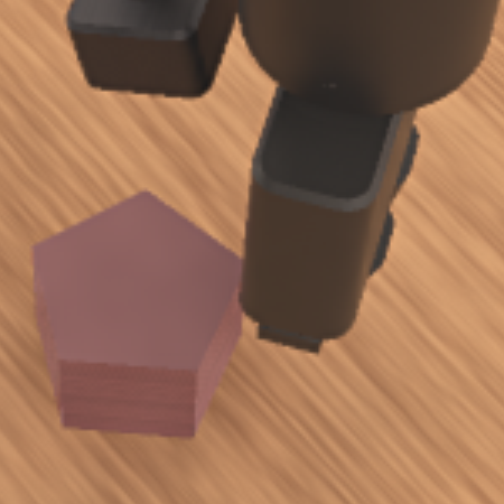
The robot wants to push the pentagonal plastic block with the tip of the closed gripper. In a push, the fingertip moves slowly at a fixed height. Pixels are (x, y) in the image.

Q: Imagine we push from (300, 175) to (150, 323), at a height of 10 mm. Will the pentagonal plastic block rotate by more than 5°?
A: No.
